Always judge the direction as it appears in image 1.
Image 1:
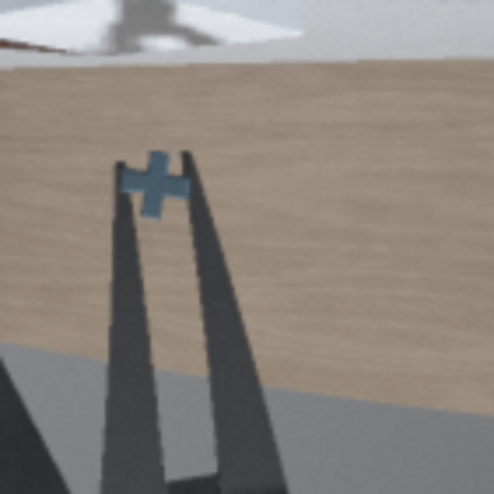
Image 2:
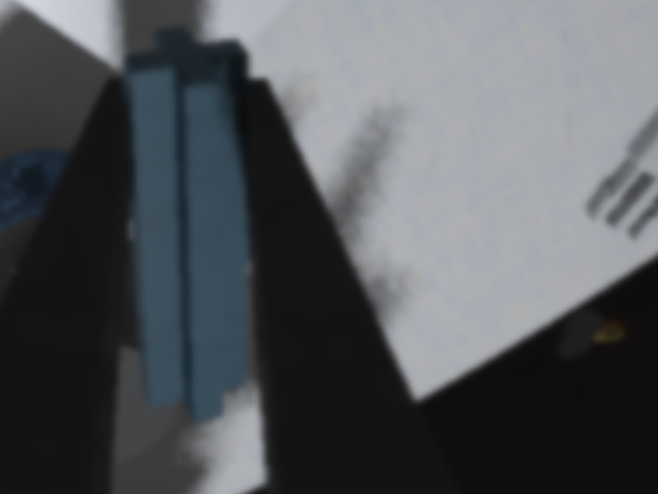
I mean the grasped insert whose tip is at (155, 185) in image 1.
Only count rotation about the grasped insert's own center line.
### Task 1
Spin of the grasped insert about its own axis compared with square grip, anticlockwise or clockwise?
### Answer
clockwise

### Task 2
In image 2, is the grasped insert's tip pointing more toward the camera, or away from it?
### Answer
away
